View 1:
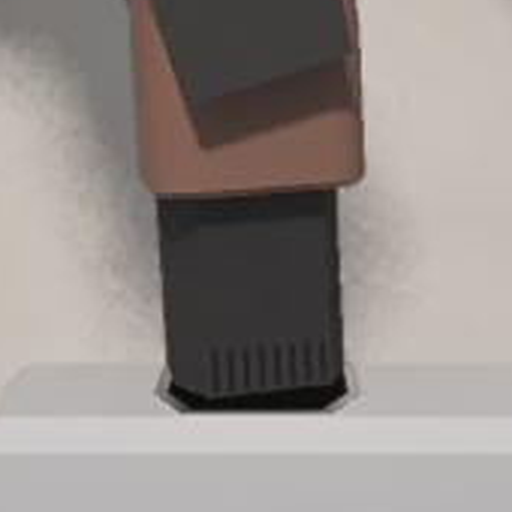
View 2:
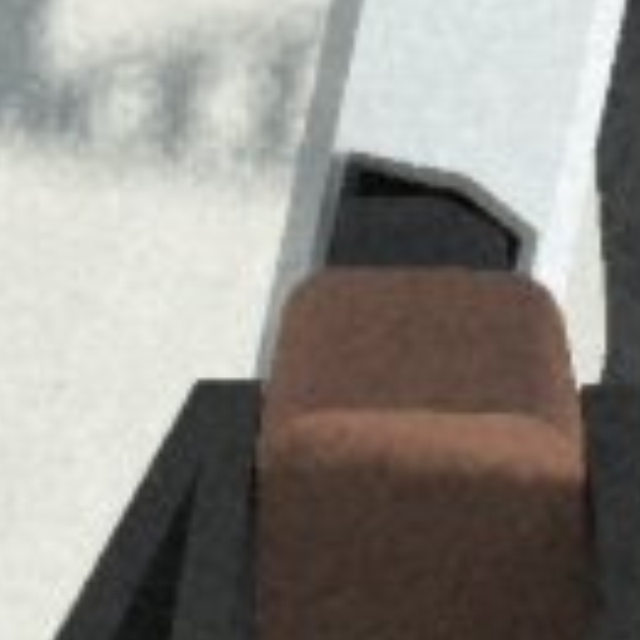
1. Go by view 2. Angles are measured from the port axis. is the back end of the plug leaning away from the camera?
yes

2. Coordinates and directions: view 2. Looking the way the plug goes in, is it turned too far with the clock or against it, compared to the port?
Against it
